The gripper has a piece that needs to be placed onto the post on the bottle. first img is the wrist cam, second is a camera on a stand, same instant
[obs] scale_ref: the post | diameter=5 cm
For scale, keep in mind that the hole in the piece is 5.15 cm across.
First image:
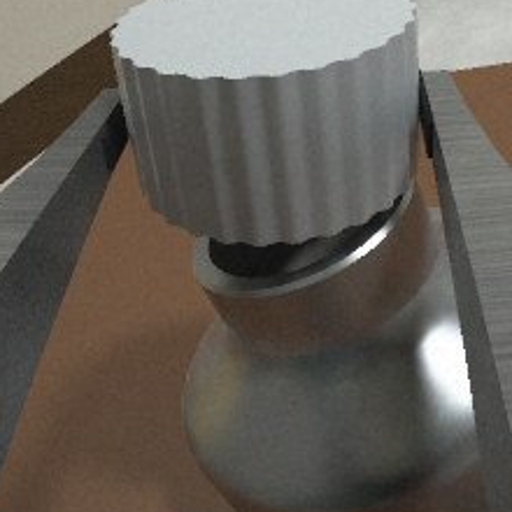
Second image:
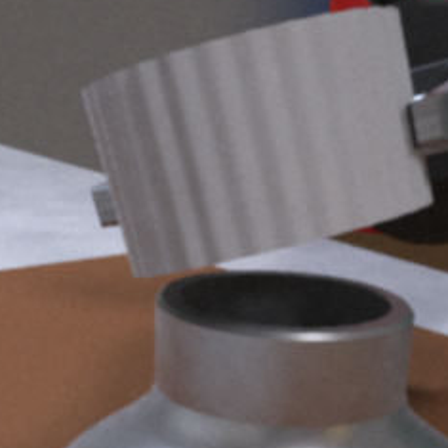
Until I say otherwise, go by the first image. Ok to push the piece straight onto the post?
No. Swing the piece's rear end 17° to the left and 8° away from the viewer, pivoting on its bottom. Shift the piece 1.4 mm to the left and 1.8 mm toward the viewer. Then guide it straight on.
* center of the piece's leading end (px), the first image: x=279, y=159
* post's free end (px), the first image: x=297, y=211
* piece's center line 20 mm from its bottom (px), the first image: x=268, y=70
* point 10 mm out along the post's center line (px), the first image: x=277, y=172
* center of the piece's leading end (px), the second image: x=282, y=238
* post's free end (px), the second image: x=286, y=298
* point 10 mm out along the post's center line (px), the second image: x=289, y=244
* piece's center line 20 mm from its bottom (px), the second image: x=255, y=123
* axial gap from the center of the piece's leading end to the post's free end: 11.5 mm
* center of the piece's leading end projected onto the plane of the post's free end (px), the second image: x=278, y=300
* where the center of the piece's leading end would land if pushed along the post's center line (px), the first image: x=301, y=204
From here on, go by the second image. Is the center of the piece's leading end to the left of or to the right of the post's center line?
left
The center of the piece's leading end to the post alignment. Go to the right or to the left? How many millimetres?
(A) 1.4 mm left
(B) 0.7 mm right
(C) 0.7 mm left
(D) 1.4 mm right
D
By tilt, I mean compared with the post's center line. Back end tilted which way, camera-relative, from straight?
Away from the camera.
